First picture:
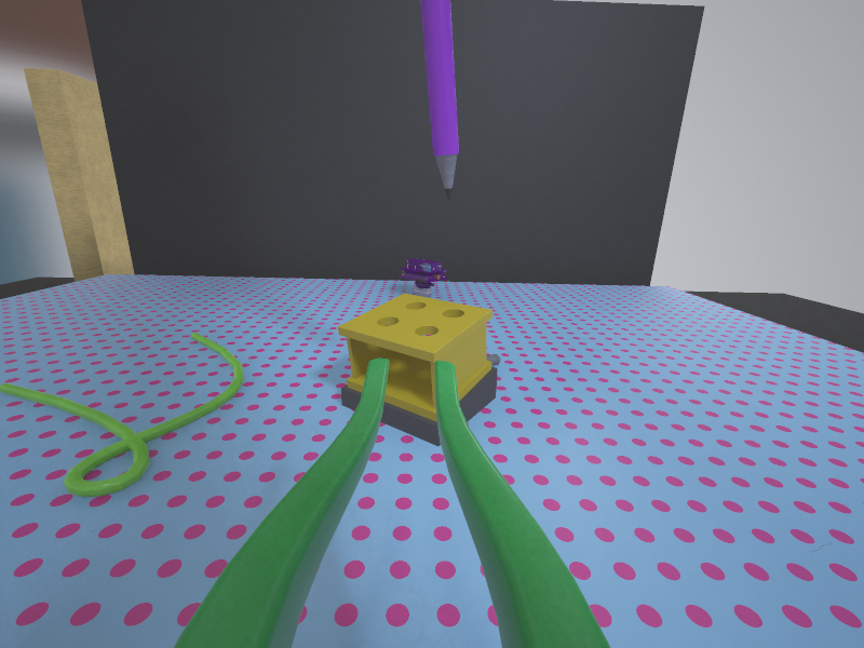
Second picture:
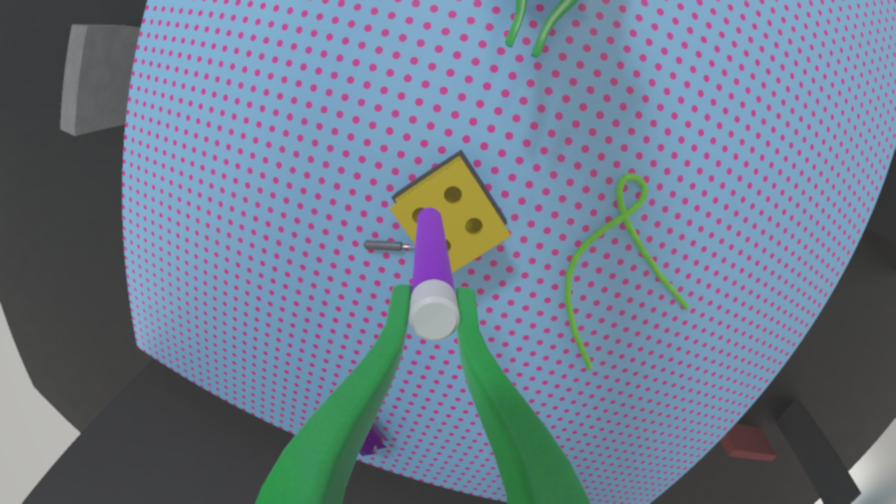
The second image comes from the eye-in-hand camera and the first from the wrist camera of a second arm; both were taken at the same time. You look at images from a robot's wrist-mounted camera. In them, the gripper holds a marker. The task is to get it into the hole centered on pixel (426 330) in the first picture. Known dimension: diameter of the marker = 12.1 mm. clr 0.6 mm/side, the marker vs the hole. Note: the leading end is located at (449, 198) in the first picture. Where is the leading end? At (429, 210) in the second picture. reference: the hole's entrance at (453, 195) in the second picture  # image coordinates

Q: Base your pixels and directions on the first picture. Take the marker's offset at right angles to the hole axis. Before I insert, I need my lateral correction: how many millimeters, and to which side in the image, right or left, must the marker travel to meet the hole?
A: 14.9 mm, left
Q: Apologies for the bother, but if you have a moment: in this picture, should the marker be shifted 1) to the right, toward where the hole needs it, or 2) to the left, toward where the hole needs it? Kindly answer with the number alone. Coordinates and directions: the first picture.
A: 2
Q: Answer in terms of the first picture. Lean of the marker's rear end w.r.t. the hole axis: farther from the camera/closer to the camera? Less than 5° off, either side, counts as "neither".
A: neither
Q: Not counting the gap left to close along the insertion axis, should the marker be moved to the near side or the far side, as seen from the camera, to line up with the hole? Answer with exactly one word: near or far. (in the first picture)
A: near
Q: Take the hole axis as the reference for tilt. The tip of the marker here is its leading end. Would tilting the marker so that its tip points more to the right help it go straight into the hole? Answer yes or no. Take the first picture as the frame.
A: no
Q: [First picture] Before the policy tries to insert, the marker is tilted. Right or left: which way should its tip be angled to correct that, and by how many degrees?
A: Left, 2 degrees
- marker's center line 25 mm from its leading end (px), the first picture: (445, 142)
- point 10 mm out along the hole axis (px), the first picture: (425, 314)
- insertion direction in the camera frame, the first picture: [0.06, 0.91, 0.41]
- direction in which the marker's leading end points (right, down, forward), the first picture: [0.10, 0.90, 0.42]
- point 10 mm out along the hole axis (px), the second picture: (453, 197)
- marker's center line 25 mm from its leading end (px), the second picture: (429, 221)
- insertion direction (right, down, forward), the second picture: [-0.02, -0.31, 0.95]
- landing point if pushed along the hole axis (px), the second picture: (432, 190)
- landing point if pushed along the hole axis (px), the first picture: (453, 327)
